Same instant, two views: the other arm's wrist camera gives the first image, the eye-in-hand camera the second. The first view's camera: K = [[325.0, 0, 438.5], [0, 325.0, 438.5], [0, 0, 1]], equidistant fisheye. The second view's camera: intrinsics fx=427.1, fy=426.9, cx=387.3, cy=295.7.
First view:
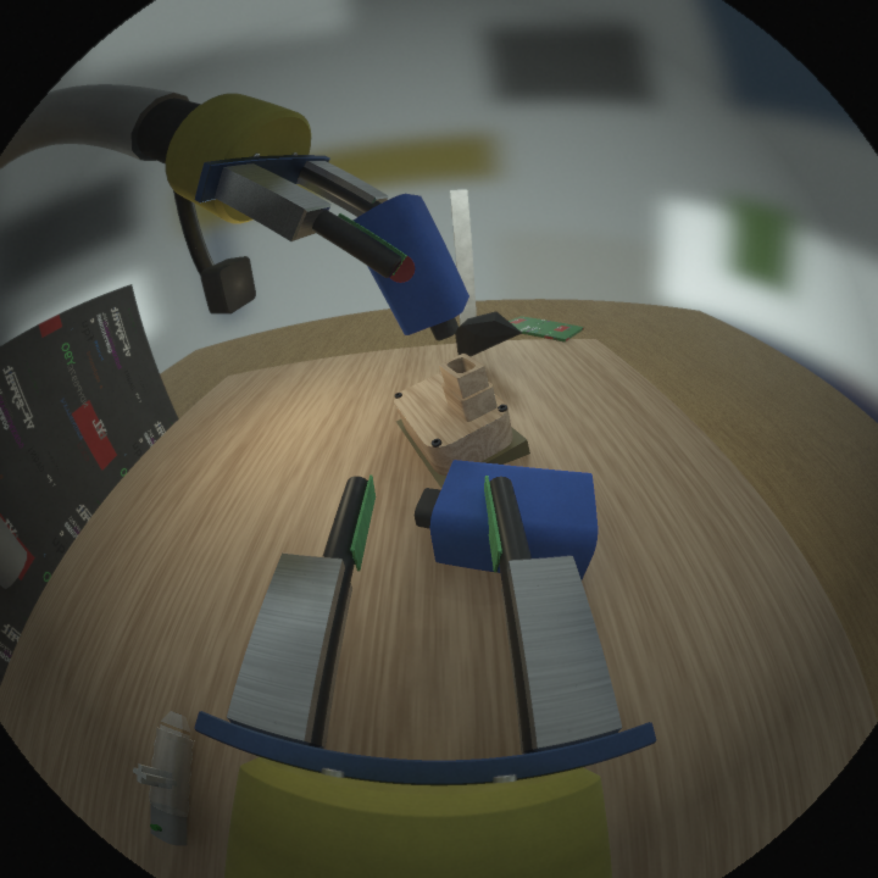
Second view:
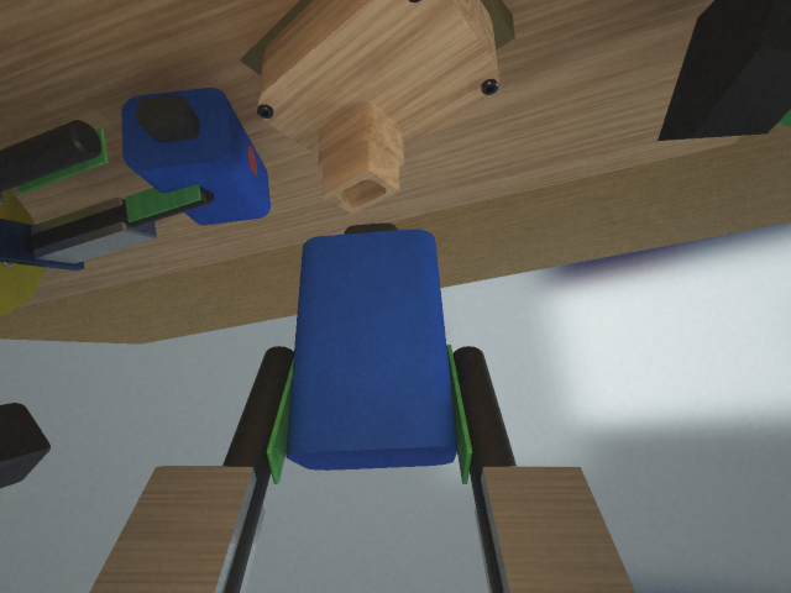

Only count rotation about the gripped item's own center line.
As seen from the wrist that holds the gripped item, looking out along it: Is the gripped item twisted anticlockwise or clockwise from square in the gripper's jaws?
anticlockwise

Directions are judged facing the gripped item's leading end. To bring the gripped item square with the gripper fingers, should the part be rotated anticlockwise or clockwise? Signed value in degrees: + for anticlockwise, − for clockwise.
+4.8
